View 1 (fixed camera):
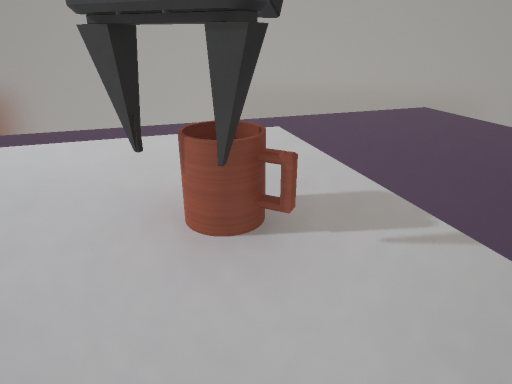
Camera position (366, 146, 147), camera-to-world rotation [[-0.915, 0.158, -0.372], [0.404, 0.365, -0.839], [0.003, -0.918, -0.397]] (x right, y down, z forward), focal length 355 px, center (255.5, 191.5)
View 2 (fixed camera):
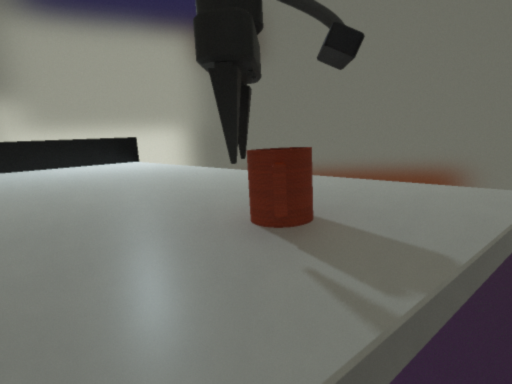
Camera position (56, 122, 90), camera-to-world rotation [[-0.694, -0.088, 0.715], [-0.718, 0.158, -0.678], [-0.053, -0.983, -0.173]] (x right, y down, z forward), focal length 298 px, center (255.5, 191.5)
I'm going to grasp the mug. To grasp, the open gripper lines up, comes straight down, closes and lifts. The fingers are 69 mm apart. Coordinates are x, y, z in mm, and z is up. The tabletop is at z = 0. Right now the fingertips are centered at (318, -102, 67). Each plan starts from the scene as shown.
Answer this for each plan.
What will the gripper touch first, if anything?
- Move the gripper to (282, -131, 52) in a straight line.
The mug
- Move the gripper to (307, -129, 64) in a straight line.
The mug
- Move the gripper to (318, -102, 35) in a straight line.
Nothing
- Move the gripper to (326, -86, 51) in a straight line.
Nothing
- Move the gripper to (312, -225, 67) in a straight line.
The mug
